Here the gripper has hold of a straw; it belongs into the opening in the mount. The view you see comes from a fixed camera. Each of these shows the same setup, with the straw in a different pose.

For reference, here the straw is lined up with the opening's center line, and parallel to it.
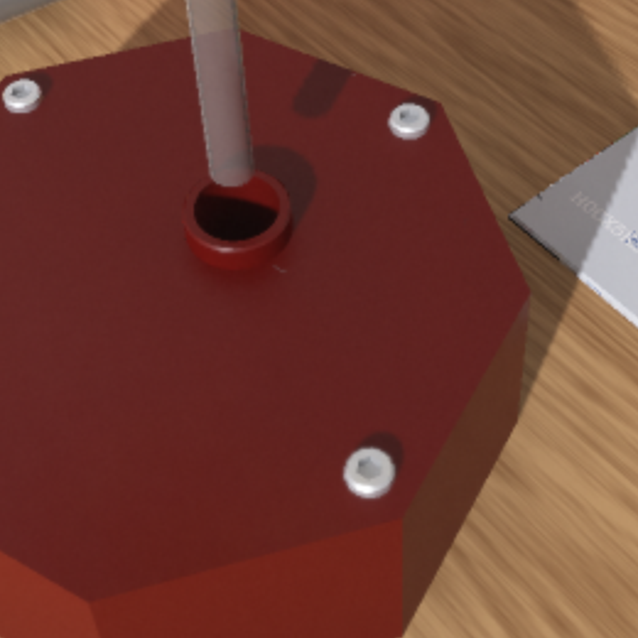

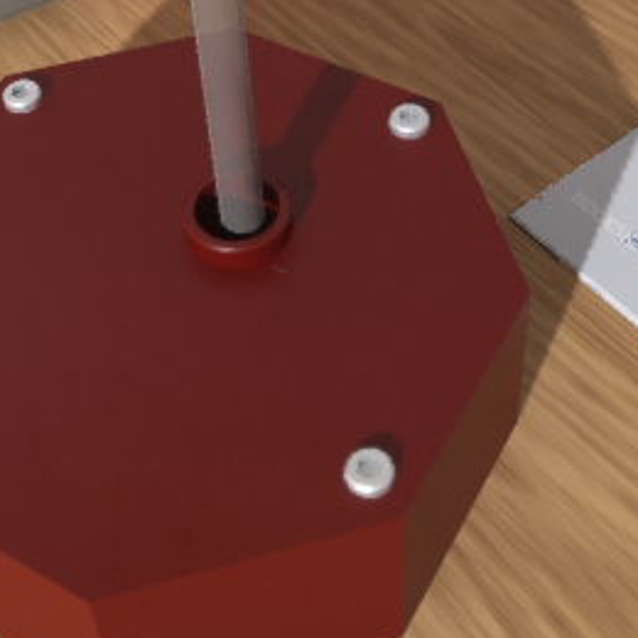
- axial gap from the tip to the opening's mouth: 0 mm

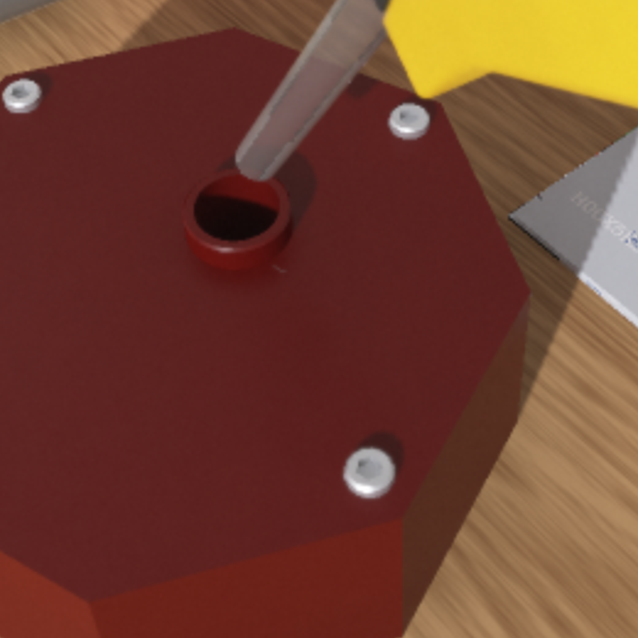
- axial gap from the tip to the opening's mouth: 14 mm

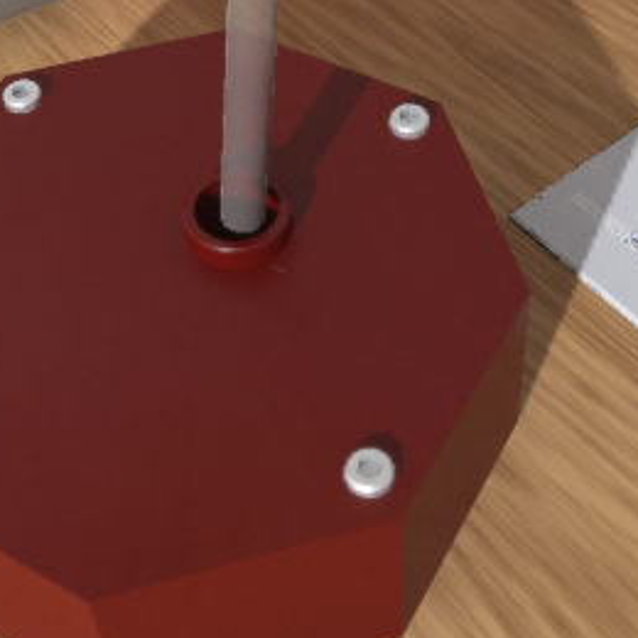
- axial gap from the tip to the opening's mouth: 3 mm

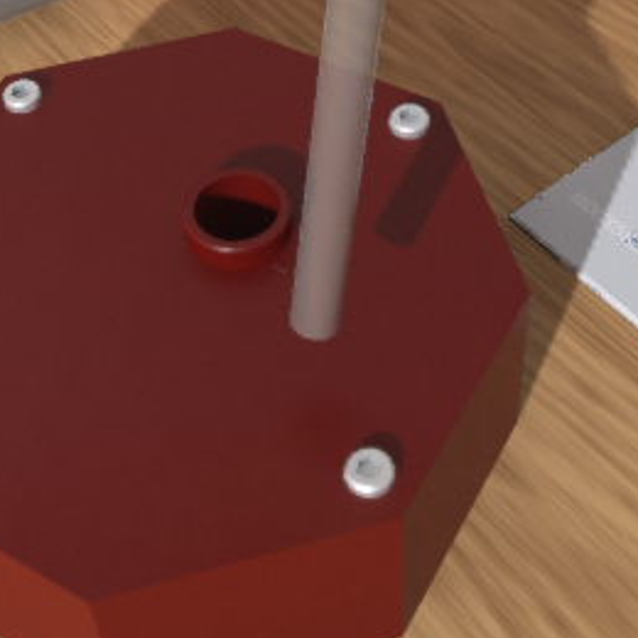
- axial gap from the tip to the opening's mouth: 9 mm

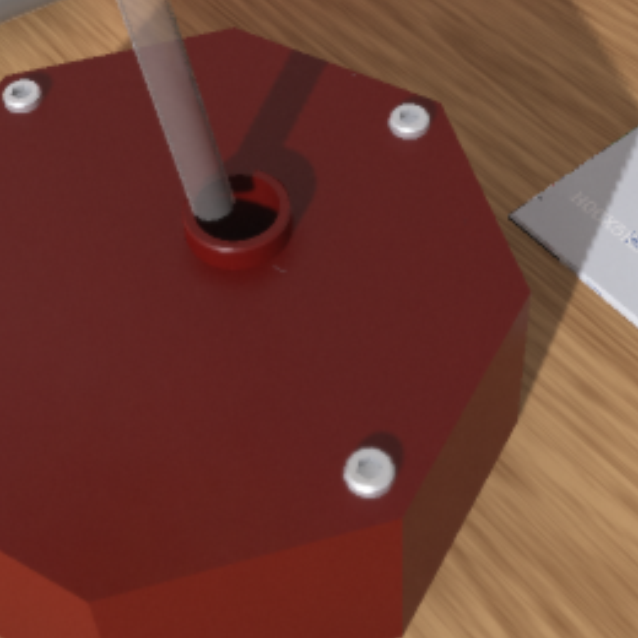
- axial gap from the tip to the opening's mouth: 1 mm

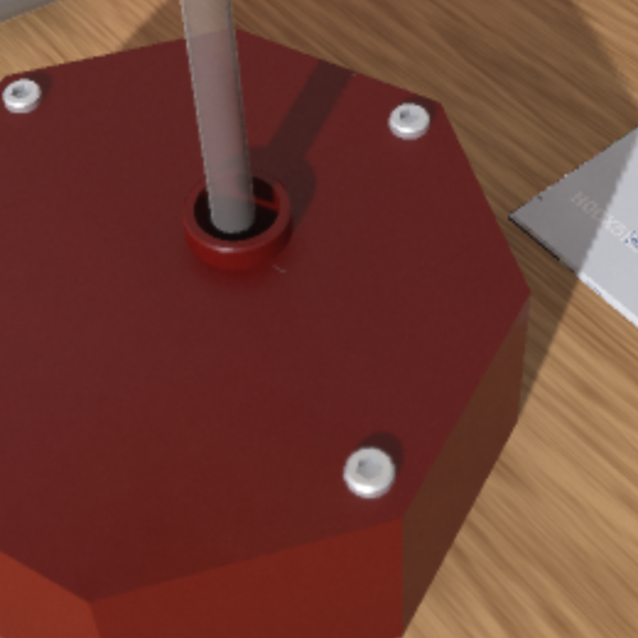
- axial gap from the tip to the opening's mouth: 0 mm

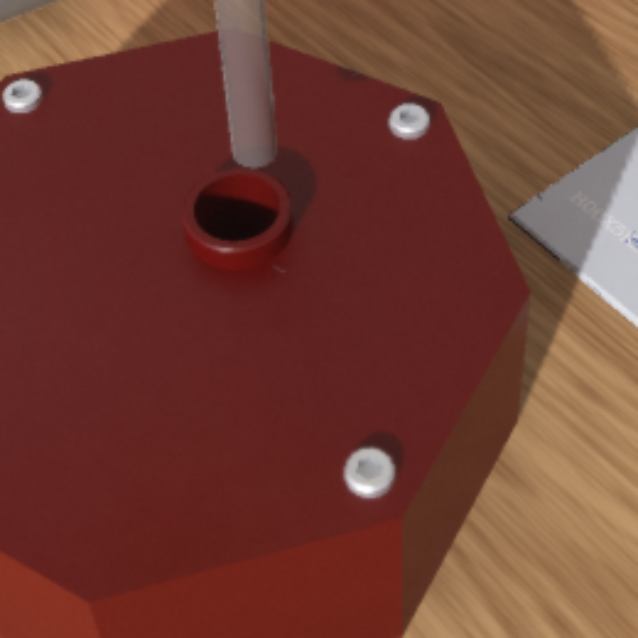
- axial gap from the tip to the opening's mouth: 13 mm
